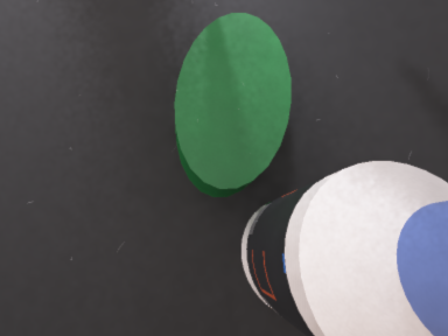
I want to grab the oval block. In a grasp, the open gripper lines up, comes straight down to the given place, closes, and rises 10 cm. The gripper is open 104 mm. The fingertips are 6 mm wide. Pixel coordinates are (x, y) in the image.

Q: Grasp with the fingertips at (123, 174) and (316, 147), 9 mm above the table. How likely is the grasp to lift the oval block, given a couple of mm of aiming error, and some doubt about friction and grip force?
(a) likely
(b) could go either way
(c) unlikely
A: b
